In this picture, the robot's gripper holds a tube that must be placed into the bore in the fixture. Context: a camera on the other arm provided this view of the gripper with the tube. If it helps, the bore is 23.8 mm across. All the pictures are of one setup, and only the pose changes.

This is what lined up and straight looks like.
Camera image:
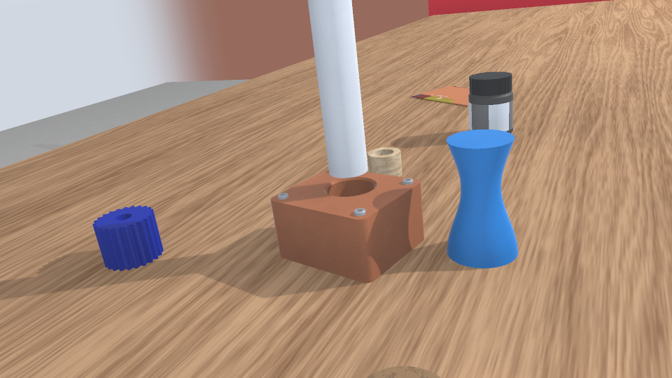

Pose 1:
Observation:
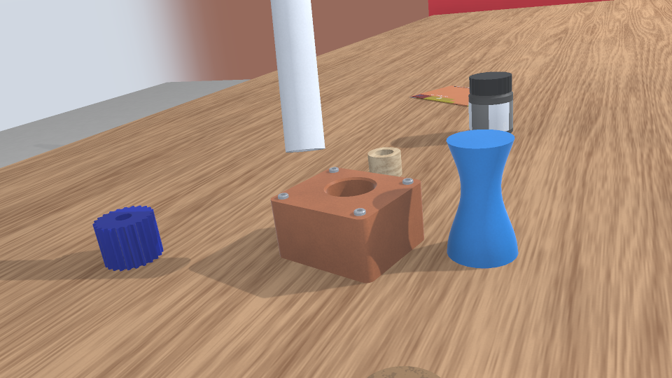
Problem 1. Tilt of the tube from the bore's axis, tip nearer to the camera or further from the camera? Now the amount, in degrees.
Nearer, 20 degrees

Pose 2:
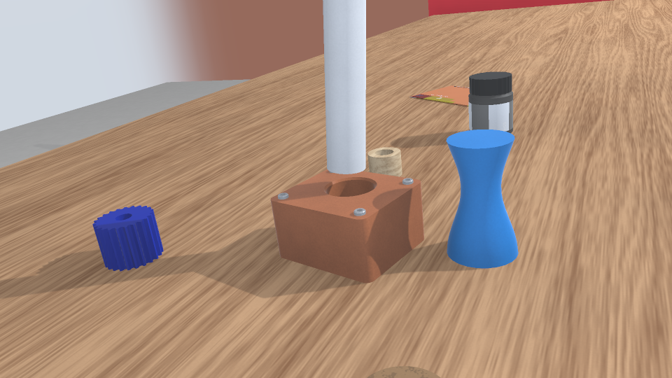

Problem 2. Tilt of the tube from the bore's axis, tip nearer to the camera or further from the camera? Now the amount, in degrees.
Further, 1 degree

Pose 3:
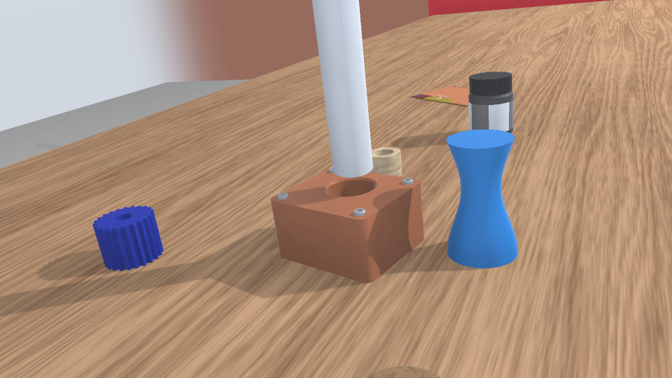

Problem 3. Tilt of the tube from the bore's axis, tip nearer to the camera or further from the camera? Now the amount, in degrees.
Further, 8 degrees

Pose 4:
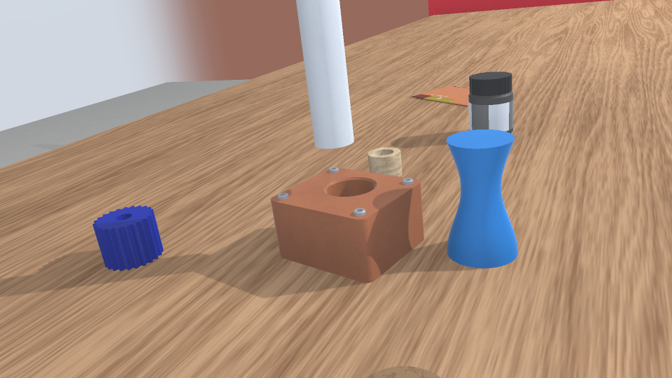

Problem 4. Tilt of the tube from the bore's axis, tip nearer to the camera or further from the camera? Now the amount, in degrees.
0 degrees

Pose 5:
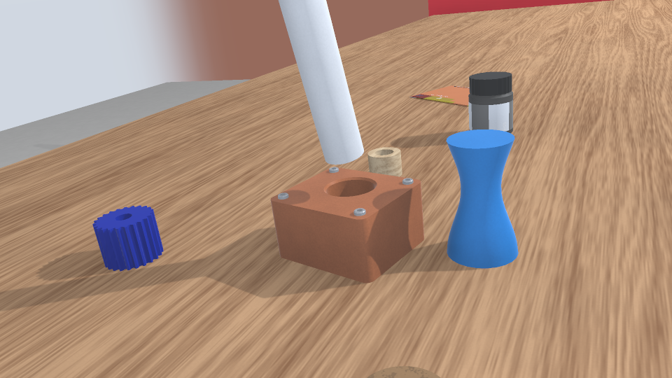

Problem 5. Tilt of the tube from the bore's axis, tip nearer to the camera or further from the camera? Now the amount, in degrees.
Further, 7 degrees
